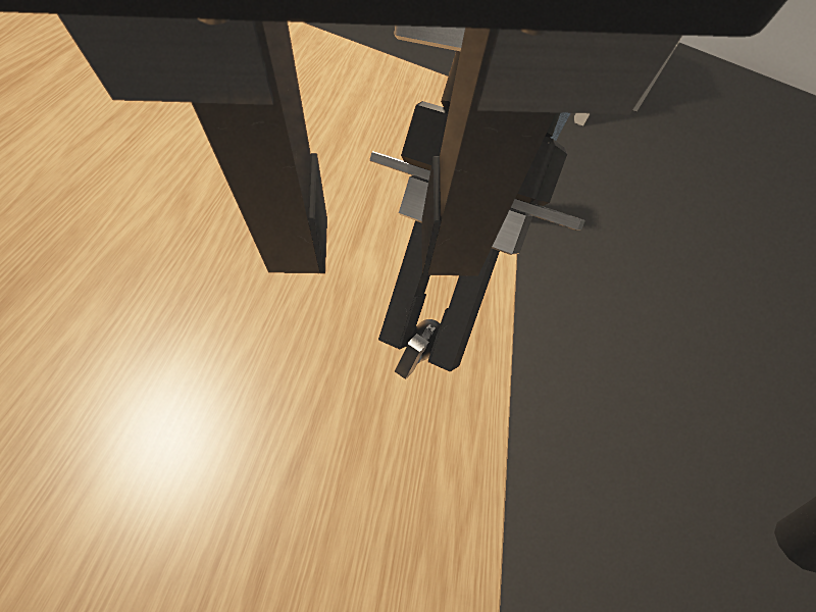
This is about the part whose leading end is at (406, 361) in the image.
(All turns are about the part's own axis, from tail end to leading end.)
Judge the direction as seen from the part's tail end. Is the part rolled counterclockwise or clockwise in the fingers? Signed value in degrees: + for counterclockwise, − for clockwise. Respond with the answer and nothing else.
13
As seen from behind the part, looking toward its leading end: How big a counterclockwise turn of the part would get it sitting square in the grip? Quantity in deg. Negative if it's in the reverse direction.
-13
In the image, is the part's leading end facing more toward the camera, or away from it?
Toward
